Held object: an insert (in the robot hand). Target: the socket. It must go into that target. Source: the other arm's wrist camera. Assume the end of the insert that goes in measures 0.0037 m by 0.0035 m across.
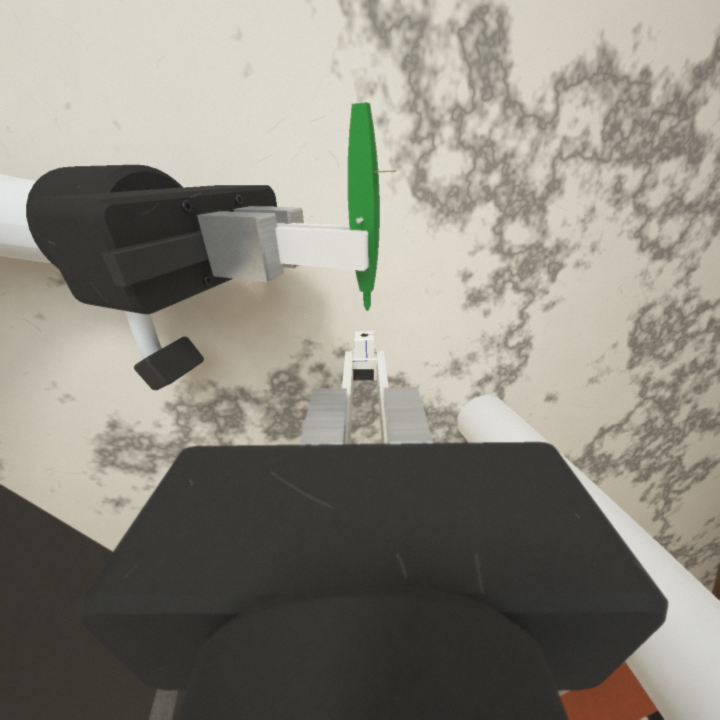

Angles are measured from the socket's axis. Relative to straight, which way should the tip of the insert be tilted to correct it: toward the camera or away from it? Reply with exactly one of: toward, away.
toward

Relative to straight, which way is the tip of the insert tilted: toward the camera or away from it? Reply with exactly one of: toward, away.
away

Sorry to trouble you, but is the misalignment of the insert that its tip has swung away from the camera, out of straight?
Yes

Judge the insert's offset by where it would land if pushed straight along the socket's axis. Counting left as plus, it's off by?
-1.6 mm
